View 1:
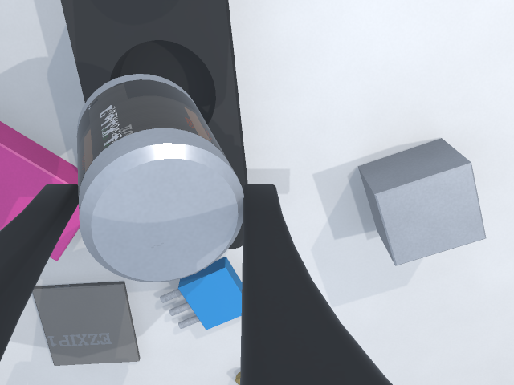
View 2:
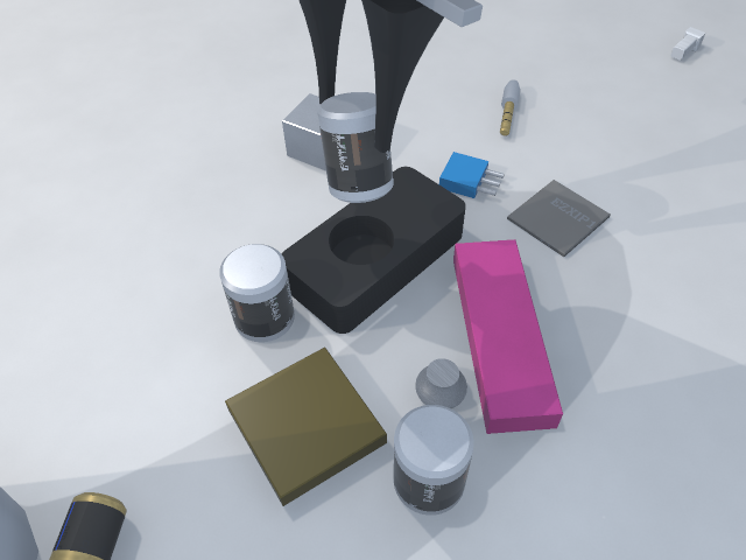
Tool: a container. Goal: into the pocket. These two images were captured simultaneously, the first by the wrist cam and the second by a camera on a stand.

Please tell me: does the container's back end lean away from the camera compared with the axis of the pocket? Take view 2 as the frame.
Yes

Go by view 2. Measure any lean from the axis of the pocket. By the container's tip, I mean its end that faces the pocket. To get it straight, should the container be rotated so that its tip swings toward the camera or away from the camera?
Away from the camera

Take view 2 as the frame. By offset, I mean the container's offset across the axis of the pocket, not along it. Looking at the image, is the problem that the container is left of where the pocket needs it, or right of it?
It's right of it.

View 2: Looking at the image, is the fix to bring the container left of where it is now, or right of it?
The fix is to bring it left.

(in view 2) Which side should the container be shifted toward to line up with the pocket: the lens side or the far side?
the lens side

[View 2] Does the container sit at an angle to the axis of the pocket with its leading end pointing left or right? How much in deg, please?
Right, 4 degrees

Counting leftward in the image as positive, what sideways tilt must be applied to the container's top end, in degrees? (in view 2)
-4°
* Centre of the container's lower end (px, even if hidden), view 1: (140, 131)
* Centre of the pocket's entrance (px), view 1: (162, 95)
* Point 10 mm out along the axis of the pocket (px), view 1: (157, 102)
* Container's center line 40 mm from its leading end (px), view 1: (164, 213)
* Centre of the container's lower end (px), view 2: (361, 189)
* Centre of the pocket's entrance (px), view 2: (361, 239)
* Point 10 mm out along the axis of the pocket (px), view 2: (360, 226)
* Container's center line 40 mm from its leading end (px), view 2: (352, 110)
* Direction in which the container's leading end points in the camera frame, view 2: [0.10, 0.83, 0.55]
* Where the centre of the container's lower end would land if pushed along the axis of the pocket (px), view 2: (363, 238)
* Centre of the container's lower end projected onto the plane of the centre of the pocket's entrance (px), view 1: (162, 100)
